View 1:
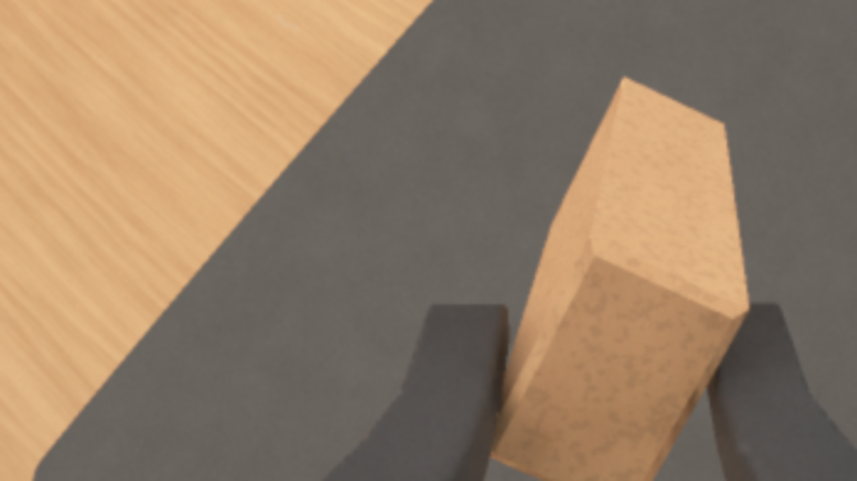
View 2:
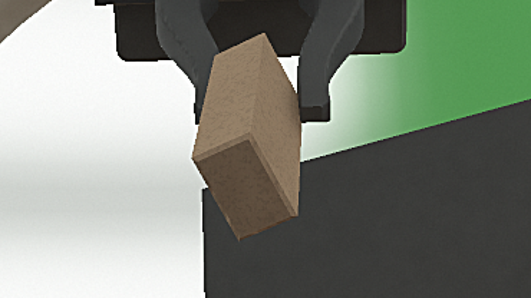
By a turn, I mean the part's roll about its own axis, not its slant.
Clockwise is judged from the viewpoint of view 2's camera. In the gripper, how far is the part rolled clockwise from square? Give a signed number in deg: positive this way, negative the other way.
-25
